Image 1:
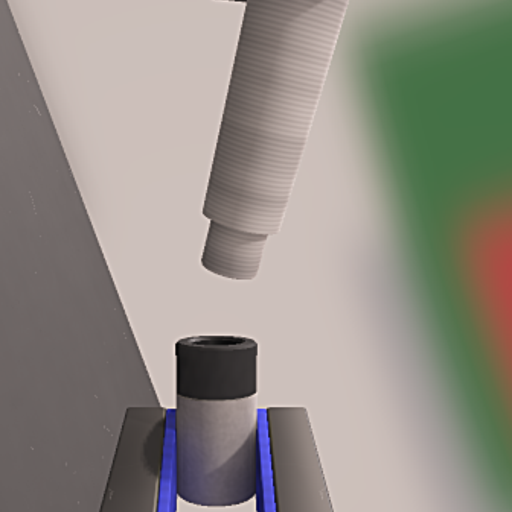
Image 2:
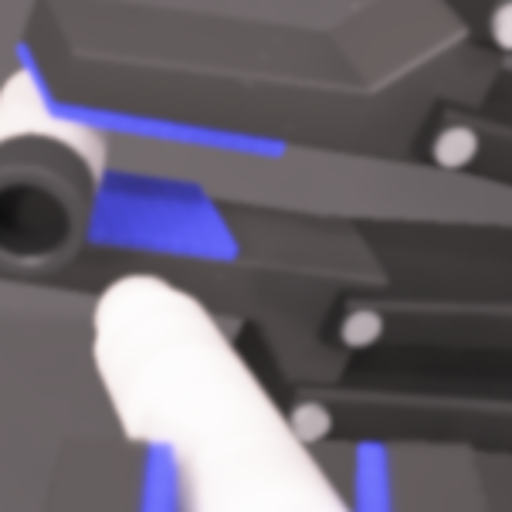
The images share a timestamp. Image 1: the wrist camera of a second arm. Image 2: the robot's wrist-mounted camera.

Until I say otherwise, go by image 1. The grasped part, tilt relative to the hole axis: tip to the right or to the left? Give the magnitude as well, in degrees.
left, 13.5°

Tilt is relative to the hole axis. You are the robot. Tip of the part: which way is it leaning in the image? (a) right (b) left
b

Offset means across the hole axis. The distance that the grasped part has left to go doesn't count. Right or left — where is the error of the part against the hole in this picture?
Right

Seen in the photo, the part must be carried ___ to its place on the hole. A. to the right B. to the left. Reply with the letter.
B

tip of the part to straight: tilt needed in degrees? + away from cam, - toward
-13.9°

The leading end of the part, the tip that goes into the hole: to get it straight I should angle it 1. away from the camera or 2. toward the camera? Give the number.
2

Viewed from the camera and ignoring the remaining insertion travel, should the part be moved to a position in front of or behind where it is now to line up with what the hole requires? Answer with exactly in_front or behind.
behind
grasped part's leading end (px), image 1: [228, 269]
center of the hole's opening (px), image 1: [216, 341]
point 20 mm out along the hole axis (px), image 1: [216, 206]
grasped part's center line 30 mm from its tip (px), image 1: [289, 30]
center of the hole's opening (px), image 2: [24, 224]
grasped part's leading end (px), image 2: [137, 315]
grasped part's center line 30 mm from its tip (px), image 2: [228, 474]
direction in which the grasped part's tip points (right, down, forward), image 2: [-0.28, -0.39, 0.88]
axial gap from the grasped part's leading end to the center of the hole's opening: 0.0115 m
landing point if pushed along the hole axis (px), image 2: [146, 251]
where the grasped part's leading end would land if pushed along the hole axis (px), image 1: [228, 354]
